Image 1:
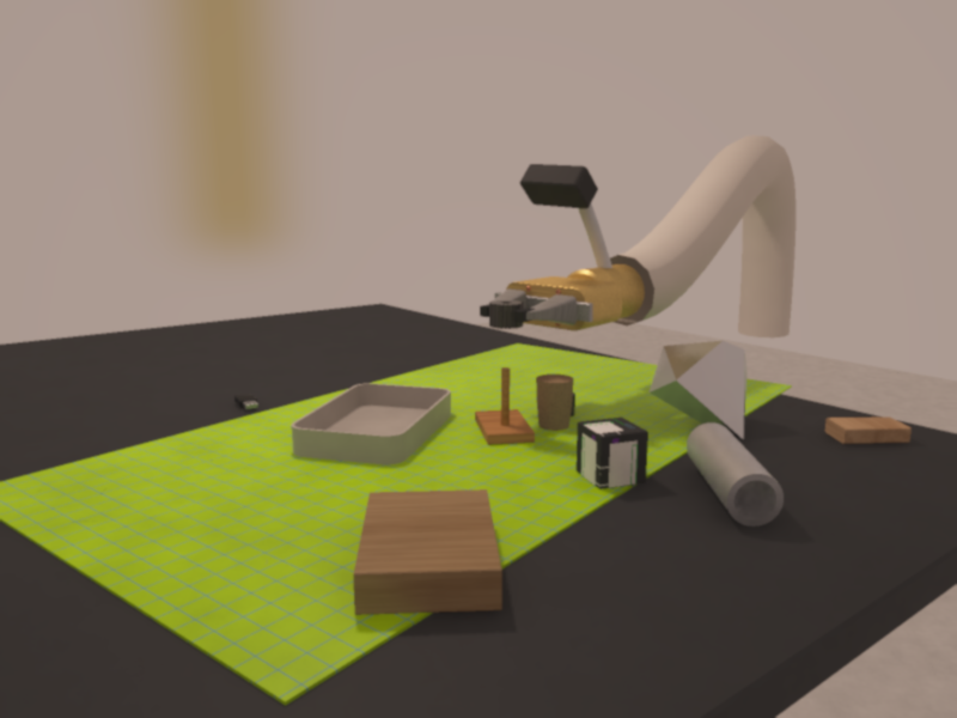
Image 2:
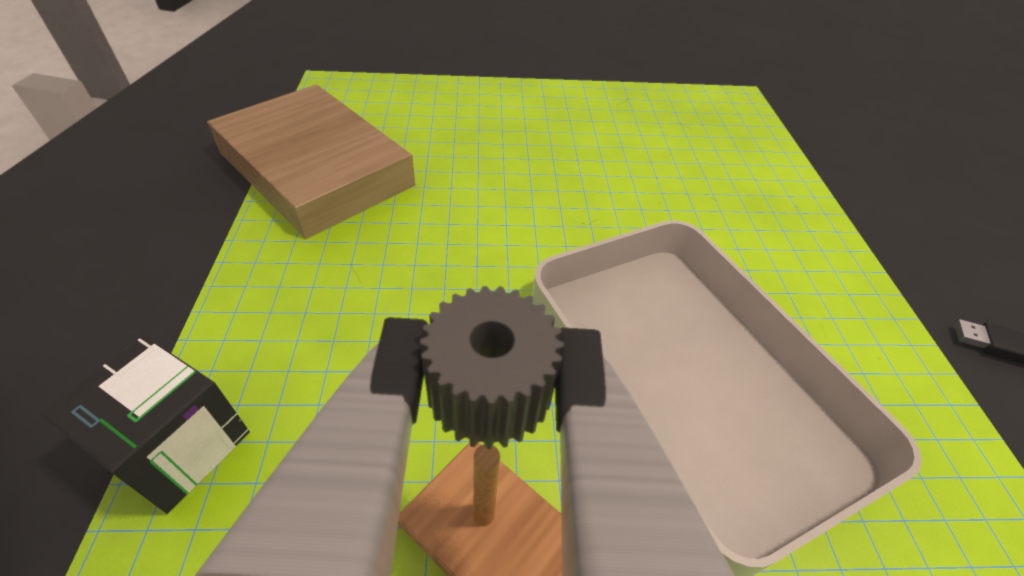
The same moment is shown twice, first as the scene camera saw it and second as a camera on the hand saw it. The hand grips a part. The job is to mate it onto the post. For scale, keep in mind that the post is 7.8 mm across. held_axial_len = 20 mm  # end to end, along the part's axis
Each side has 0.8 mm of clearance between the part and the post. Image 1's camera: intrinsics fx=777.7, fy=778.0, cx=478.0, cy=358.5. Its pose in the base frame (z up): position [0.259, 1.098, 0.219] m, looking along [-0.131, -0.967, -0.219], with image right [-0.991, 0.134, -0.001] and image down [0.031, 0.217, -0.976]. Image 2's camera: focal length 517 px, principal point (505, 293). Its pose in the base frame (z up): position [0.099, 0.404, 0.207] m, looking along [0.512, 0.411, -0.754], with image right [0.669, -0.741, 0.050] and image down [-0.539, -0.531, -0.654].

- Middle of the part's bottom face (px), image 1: (506, 325)
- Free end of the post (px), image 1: (505, 368)
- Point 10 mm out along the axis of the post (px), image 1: (505, 357)
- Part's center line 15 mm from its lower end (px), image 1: (506, 308)
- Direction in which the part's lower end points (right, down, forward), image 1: [0.00, 0.98, 0.22]
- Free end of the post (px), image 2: (486, 456)
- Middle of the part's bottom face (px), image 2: (489, 389)
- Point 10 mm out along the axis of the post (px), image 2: (487, 441)
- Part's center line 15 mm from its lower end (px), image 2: (491, 354)
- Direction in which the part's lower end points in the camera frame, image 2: [-0.05, 0.65, 0.76]
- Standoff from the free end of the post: 38 mm
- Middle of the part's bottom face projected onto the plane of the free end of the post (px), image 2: (486, 456)
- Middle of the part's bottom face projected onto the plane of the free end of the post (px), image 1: (505, 368)
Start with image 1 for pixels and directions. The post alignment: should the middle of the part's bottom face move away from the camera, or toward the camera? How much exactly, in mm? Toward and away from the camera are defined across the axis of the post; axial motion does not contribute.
0 mm
